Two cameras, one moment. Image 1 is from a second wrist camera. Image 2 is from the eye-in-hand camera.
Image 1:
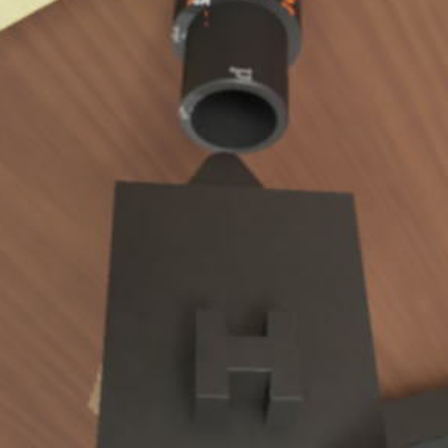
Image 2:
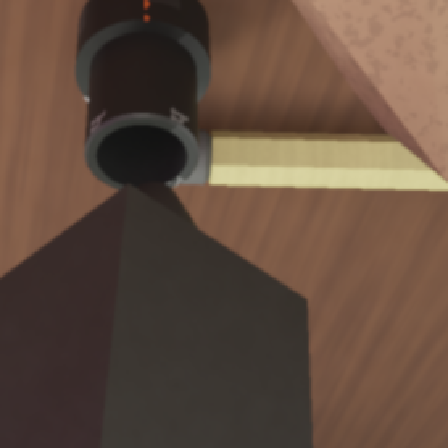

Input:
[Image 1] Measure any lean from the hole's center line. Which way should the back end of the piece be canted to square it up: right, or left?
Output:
It should be canted left.
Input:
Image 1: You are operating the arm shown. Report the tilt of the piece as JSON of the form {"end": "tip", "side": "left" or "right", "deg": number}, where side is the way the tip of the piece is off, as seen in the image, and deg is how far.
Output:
{"end": "tip", "side": "left", "deg": 2.7}
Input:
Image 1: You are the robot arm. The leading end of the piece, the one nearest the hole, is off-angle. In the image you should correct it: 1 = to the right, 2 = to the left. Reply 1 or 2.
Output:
1
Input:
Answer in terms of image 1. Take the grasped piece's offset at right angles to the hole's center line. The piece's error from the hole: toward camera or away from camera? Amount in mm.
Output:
Away from camera, 1.3 mm.
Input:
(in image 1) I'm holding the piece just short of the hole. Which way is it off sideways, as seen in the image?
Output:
Left.
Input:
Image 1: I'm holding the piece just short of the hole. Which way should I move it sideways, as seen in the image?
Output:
Right.
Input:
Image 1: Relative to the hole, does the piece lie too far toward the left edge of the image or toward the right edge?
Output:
It lies too far toward the left edge.
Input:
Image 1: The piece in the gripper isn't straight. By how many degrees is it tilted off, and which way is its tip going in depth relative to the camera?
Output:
1.9°, tip away from the camera
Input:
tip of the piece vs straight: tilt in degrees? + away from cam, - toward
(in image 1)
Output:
+1.9°
